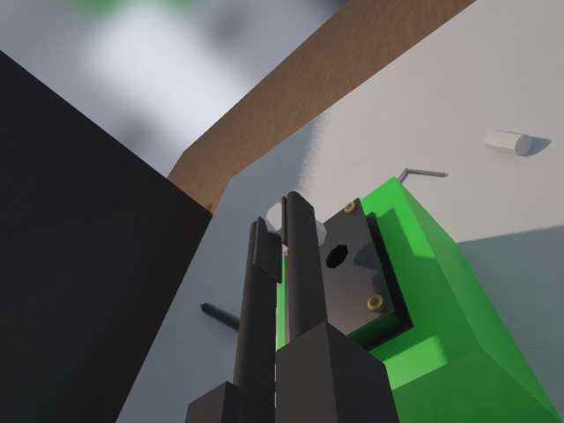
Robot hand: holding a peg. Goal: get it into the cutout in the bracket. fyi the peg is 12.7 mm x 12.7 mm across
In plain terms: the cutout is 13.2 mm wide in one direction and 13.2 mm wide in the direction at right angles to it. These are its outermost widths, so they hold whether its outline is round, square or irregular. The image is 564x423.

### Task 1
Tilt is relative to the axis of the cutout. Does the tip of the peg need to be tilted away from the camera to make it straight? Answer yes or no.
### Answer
no

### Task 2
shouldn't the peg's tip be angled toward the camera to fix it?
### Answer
yes

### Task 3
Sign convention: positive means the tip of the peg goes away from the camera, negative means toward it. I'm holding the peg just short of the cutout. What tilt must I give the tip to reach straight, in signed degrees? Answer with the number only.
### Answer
-22.2

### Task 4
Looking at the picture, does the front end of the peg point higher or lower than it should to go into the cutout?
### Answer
higher
